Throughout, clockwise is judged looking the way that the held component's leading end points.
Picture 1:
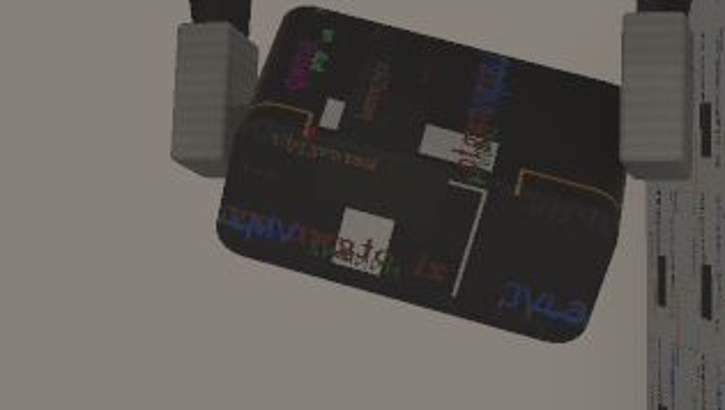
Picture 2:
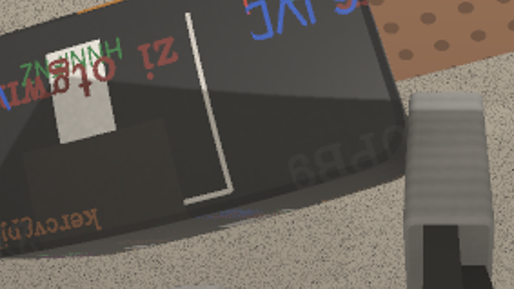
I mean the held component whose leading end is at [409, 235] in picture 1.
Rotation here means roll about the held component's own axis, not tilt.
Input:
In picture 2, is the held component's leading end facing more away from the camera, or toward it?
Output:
Away
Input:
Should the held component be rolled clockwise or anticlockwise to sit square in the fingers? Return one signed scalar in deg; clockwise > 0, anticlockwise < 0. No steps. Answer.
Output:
+19
